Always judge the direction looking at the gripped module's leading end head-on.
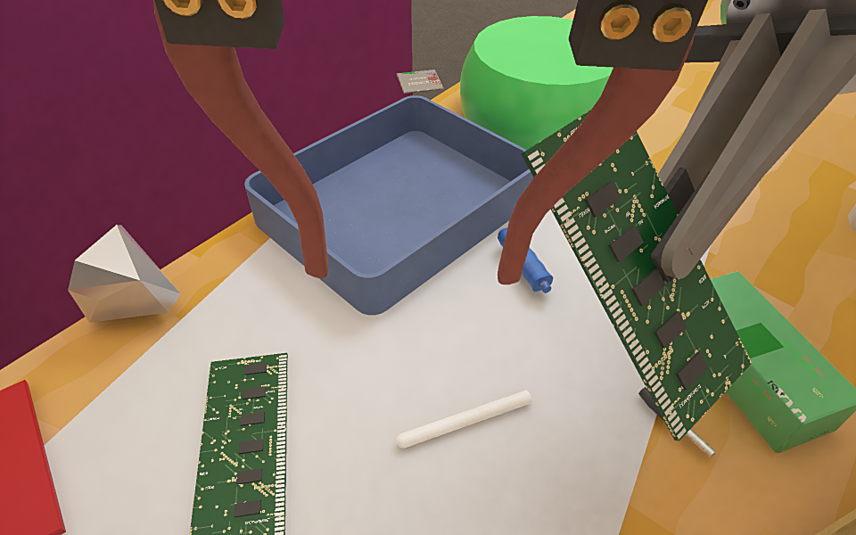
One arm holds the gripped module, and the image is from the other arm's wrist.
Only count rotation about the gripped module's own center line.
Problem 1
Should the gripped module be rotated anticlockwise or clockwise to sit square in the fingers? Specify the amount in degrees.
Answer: 22° clockwise

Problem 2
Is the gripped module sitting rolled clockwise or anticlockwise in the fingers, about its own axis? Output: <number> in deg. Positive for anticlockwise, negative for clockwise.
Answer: 22
